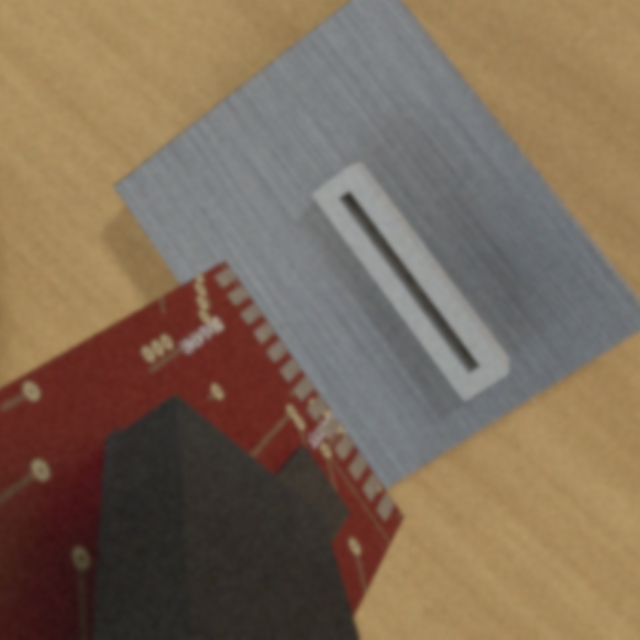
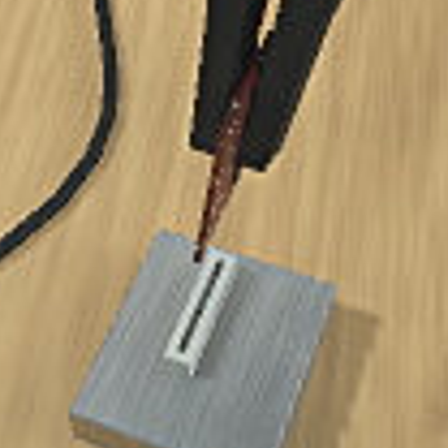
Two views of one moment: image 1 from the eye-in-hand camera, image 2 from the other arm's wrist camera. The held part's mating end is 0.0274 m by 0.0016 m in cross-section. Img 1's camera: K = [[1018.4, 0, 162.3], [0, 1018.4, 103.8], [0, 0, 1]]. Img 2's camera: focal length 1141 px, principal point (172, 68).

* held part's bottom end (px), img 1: (306, 387)
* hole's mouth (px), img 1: (407, 280)
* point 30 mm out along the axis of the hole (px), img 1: (379, 325)
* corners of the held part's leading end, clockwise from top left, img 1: (213, 268), (226, 259), (405, 515), (391, 523)
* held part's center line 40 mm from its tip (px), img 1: (88, 620)
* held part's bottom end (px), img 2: (218, 213)
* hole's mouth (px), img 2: (201, 304)
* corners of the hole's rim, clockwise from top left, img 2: (217, 259), (224, 262), (184, 352), (177, 350)
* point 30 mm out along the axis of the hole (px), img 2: (197, 239)
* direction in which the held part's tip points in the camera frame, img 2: [-0.08, 0.62, 0.78]
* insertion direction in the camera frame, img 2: [0.05, 0.66, 0.75]
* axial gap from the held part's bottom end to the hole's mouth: 44.1 mm
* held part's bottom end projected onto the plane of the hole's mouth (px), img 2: (222, 313)
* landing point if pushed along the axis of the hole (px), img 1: (369, 303)

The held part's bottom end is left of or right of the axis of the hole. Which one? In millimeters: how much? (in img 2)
right, 5.2 mm

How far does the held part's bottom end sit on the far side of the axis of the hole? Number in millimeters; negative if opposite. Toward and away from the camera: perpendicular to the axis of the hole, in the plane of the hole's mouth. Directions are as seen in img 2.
-2.7

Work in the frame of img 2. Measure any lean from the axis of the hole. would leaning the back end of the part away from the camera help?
yes

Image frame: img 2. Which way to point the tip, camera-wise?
Toward the camera.

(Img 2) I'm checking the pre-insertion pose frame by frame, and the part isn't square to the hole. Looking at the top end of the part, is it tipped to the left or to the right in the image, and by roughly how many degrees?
To the right, about 8°

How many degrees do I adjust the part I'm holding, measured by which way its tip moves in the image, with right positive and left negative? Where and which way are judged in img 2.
8°
